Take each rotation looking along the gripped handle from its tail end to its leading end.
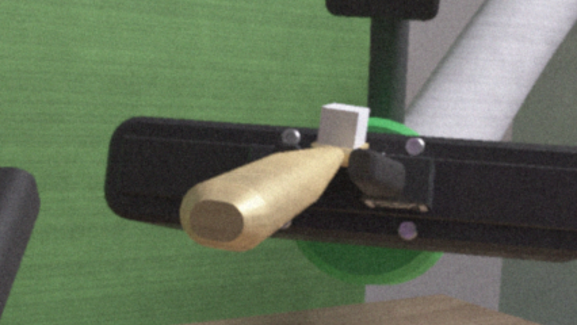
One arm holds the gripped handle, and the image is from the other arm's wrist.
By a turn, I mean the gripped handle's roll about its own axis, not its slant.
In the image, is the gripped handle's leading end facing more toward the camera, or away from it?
Toward
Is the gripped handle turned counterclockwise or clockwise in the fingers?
Counterclockwise
